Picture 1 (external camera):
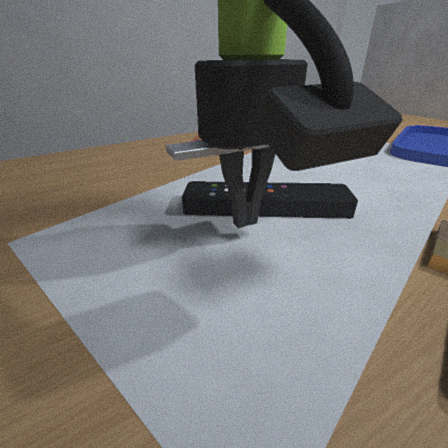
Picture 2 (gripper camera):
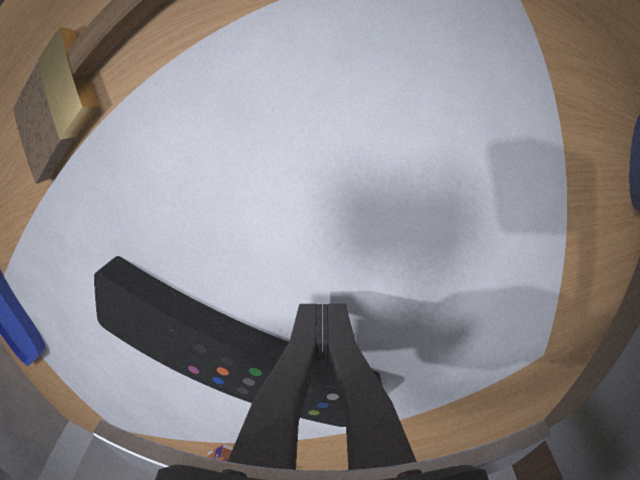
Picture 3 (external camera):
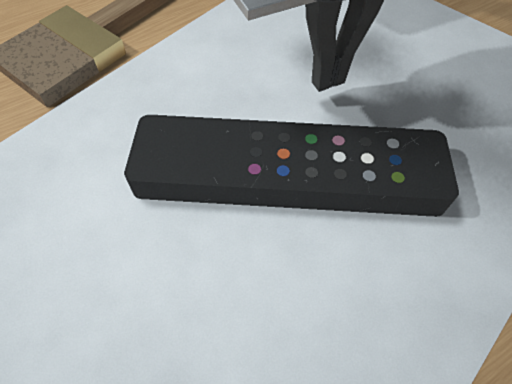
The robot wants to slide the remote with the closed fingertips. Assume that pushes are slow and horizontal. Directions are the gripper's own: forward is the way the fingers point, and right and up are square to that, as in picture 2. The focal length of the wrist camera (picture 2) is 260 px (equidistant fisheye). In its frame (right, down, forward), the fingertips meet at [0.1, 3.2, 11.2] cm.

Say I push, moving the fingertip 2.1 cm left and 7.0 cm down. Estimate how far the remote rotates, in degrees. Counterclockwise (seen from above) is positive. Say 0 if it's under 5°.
-23

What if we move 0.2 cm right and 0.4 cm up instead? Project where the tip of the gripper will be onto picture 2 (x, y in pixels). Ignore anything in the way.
[328, 306]
